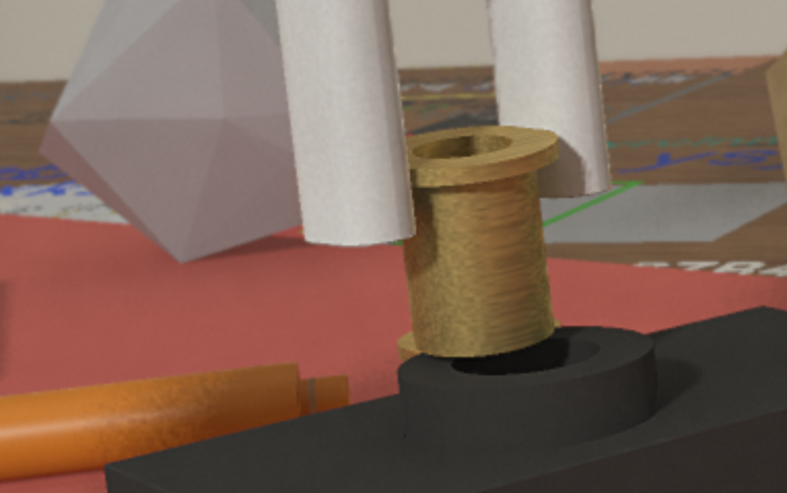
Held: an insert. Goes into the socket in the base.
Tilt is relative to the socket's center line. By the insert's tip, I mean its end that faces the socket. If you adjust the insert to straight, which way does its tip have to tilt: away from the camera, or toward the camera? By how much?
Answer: Toward the camera, 3 degrees

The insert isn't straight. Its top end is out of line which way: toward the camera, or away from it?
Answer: toward

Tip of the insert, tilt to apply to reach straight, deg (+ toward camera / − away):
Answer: 3°

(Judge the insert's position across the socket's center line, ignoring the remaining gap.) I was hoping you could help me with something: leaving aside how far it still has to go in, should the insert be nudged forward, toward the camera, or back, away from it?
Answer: forward

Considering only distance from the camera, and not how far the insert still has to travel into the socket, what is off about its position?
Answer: It is too far from the camera

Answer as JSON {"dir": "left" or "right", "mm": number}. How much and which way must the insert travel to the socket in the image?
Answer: {"dir": "right", "mm": 4.5}

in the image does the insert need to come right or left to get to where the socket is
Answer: right

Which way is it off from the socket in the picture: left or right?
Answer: Left
